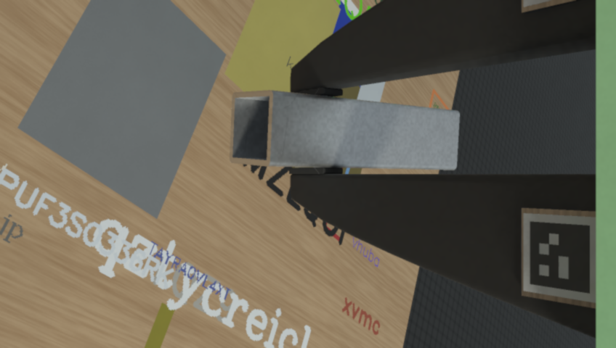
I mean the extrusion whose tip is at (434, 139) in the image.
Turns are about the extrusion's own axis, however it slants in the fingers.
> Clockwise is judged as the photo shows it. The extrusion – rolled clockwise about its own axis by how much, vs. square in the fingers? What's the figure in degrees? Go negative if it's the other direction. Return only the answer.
4
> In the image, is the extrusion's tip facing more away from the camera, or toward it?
Away
